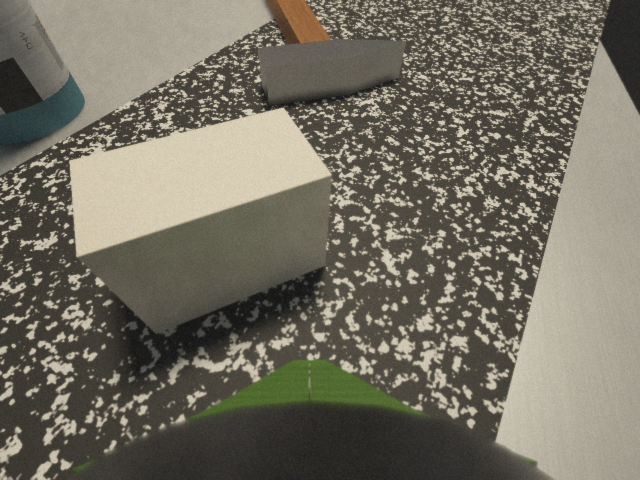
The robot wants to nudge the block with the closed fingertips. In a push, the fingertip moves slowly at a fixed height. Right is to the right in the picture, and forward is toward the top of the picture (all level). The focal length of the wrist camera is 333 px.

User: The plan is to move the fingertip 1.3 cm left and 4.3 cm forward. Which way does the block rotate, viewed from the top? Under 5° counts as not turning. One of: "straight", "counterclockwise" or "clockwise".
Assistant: counterclockwise

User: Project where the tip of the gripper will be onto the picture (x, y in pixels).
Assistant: [274, 242]

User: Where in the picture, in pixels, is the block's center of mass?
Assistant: [219, 222]
